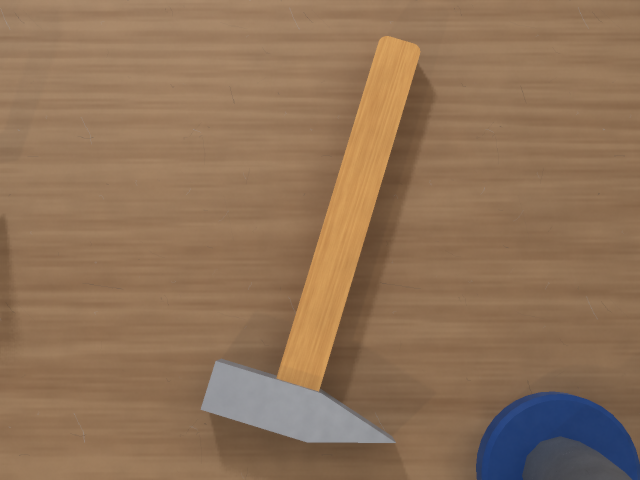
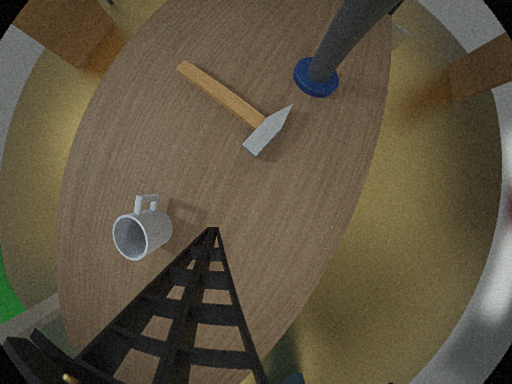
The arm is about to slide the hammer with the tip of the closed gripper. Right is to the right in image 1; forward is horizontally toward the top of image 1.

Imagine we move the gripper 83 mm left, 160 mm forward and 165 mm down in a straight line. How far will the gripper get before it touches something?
About 186 mm
